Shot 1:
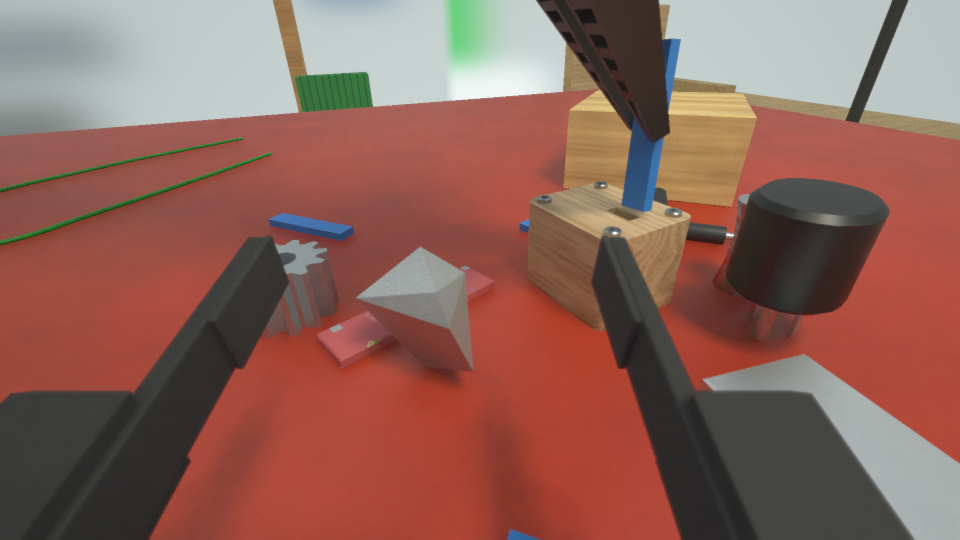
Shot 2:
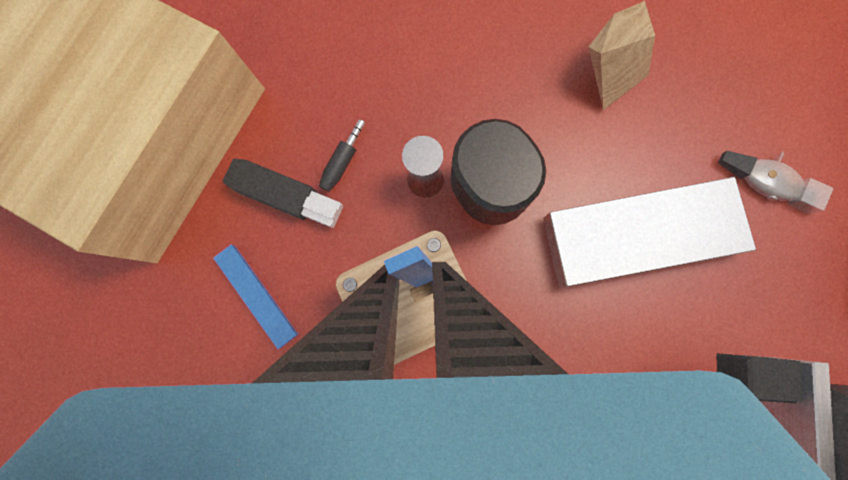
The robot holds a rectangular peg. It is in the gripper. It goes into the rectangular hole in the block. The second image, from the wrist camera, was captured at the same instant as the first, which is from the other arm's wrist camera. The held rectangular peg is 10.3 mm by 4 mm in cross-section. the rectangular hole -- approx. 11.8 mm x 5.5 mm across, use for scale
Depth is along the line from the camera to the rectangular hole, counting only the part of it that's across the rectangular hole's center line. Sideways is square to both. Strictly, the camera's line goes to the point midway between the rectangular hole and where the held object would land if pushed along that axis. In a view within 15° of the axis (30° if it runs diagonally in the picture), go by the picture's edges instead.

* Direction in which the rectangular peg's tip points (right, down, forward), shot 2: [0.13, 0.17, 0.98]
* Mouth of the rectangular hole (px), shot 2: (425, 289)
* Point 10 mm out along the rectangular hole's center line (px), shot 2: (424, 288)
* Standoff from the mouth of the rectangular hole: 2.3 mm
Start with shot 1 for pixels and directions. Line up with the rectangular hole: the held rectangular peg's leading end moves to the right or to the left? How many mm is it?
4.3 mm left
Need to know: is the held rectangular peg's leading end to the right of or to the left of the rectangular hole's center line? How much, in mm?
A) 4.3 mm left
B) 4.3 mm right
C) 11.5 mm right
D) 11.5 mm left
B
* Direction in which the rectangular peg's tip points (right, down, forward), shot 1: [0.00, 0.91, 0.42]
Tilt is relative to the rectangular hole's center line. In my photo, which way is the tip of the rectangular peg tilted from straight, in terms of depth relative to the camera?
Toward the camera
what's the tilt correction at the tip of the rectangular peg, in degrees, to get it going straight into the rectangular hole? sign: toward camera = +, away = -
-6°
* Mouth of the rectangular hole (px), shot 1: (622, 213)
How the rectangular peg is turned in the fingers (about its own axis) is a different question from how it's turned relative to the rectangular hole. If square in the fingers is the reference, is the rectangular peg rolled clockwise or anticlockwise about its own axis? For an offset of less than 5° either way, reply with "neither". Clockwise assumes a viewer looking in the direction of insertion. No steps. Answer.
Anticlockwise
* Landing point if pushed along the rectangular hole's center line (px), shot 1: (635, 213)
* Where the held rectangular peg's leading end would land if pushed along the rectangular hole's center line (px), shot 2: (426, 277)
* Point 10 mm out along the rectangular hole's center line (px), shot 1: (626, 187)
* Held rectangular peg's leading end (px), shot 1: (636, 207)
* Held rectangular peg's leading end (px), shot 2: (426, 277)
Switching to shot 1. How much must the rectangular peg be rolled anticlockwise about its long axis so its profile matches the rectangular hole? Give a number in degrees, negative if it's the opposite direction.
2
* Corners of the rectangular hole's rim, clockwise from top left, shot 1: (604, 210), (615, 207), (640, 217), (629, 221)
